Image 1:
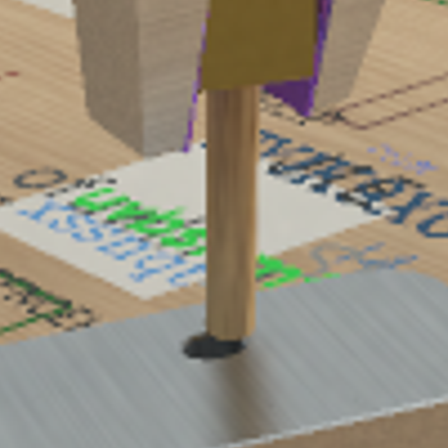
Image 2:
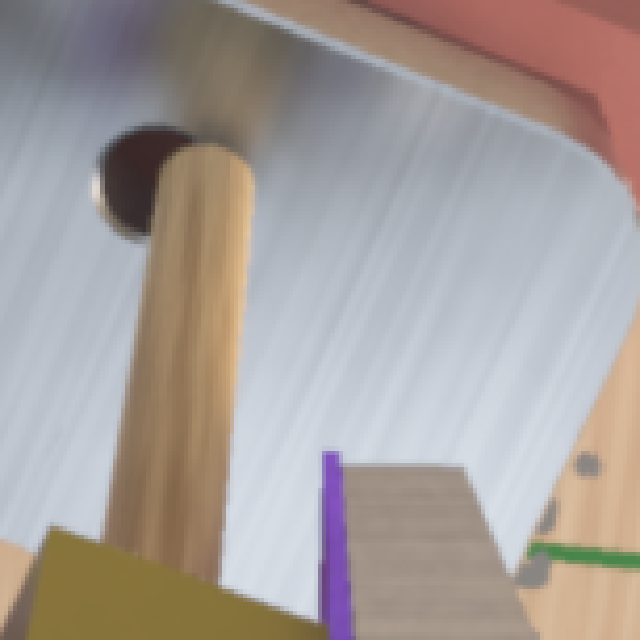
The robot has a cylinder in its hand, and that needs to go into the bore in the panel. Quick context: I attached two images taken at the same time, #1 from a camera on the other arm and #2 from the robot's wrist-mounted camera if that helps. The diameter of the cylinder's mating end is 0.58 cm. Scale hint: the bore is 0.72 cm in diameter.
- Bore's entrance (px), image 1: [213, 345]
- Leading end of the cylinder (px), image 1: [229, 330]
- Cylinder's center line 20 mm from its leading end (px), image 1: [232, 176]
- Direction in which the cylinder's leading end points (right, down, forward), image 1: [-0.04, 0.79, 0.61]
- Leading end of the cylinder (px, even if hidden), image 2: [207, 180]
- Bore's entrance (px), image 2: [156, 186]
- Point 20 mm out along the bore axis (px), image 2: [120, 373]
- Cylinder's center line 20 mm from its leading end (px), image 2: [176, 429]
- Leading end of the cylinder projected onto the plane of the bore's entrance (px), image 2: [208, 176]
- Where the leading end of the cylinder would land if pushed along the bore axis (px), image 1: [230, 334]
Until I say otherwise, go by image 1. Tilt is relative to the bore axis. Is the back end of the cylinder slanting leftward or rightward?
It slants rightward.
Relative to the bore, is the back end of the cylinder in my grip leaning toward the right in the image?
Yes
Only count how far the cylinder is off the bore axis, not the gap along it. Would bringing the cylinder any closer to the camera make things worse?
No
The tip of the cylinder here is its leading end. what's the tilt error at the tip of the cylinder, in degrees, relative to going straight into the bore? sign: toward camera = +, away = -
-9°
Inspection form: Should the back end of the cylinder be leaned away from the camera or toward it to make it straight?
The back end should be leaned 9° away from the camera.
